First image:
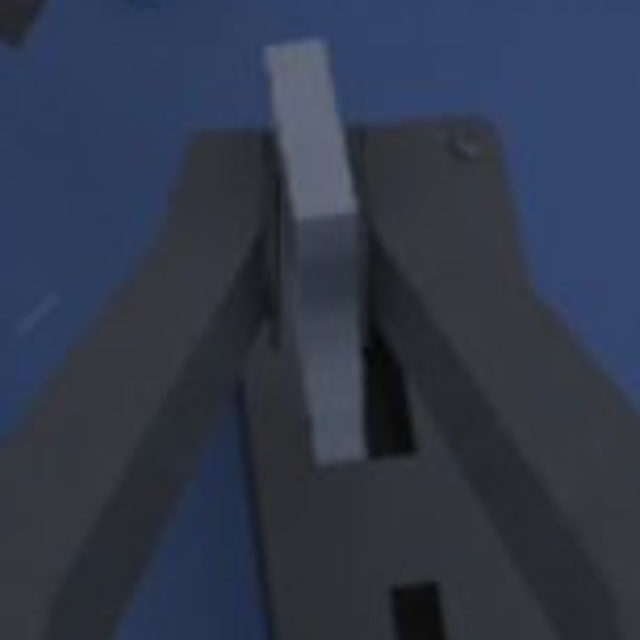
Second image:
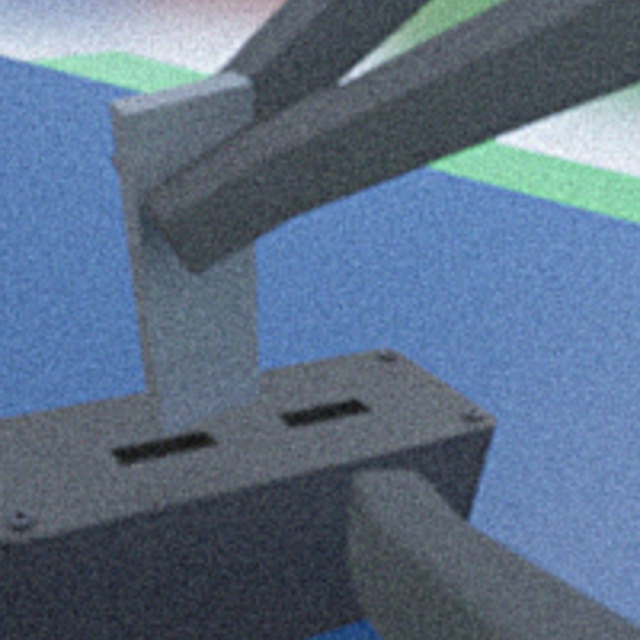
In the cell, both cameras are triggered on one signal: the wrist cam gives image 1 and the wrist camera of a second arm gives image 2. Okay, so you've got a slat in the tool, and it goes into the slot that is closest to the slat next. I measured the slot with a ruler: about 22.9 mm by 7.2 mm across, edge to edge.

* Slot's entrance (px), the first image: (381, 382)
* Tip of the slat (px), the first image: (327, 388)
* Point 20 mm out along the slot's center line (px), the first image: (396, 338)
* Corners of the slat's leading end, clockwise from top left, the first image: (293, 322), (336, 315), (363, 458), (317, 465)
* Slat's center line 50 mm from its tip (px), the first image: (312, 182)
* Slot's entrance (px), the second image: (164, 447)
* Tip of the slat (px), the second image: (205, 409)
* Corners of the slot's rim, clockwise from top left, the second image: (108, 449), (204, 429), (219, 445), (121, 466)
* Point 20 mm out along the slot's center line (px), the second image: (167, 361)
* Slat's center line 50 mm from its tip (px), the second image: (186, 158)
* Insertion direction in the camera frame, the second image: [-0.07, 0.80, 0.60]
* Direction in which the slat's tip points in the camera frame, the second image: [0.05, 0.71, 0.71]
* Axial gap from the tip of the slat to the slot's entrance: 13.3 mm
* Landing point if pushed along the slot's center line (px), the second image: (201, 465)
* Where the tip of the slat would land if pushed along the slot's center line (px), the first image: (321, 415)
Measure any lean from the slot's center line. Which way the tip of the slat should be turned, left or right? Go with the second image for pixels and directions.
It should be turned to the left.
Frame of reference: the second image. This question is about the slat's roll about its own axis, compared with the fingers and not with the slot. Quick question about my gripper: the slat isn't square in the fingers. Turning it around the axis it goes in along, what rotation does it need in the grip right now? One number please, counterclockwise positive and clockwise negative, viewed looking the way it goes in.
-7°
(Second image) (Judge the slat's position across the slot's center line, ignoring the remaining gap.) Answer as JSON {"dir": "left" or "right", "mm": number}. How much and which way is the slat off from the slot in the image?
{"dir": "right", "mm": 7.9}
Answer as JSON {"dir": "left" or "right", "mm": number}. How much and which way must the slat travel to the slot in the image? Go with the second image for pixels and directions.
{"dir": "left", "mm": 7.9}
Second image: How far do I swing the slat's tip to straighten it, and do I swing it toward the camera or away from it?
8°, toward the camera
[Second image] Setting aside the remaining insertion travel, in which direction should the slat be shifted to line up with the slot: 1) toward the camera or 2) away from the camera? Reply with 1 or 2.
2
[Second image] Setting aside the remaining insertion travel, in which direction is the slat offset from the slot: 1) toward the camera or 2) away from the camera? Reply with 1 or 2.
1
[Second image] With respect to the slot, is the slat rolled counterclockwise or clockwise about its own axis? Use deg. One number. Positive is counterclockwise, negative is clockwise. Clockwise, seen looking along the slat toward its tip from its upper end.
1
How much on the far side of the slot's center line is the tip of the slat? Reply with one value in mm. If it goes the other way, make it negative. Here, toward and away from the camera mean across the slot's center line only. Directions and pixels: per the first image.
-7.2
